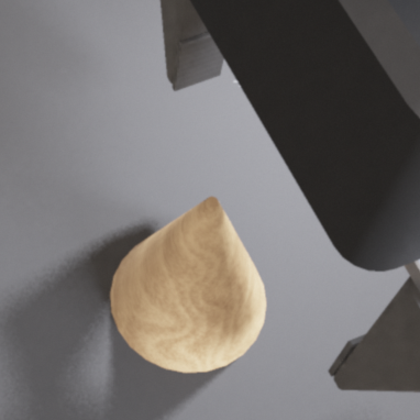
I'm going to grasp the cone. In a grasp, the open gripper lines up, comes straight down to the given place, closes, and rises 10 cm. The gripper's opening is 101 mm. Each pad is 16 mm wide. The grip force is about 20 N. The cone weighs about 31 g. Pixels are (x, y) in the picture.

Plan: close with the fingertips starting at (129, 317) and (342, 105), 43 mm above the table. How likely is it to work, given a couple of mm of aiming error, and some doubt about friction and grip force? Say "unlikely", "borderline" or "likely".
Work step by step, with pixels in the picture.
Way in: clear.
The fingers overlap it by 25 mm from their tips.
Width at the pads: 20 mm
Once gripped, the pads press on it about 20° from head-on.
Weight: about 31 g
Center of mass: (193, 276), 0 mm horizontally from the middle of where it's gripped
The pads can hold that.
Answer: likely
